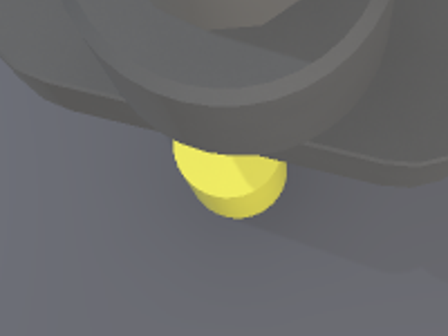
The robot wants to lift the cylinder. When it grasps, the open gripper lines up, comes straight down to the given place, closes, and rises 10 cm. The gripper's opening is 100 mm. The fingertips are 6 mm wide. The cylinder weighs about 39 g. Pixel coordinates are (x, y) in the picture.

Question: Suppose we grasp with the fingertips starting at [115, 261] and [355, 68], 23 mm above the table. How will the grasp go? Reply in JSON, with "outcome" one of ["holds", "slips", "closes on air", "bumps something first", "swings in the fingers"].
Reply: {"outcome": "holds"}
